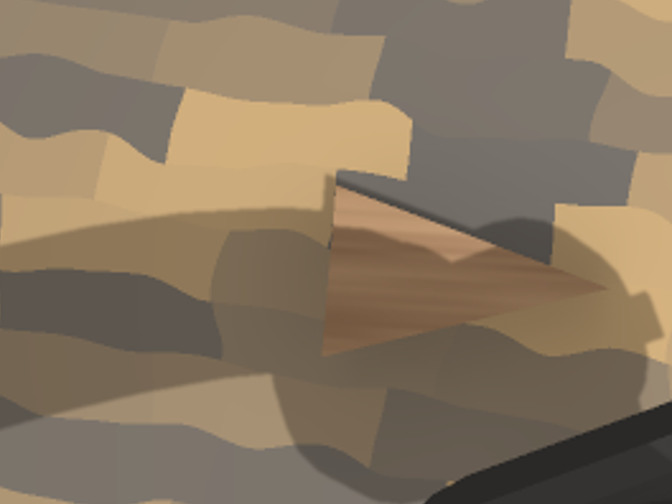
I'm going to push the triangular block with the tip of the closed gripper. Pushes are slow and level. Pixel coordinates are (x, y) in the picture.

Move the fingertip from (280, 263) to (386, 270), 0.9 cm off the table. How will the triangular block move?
It slides along with almost no turn.

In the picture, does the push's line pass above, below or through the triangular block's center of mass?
Through it

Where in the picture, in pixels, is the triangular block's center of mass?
(428, 276)

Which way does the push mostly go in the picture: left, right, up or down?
right
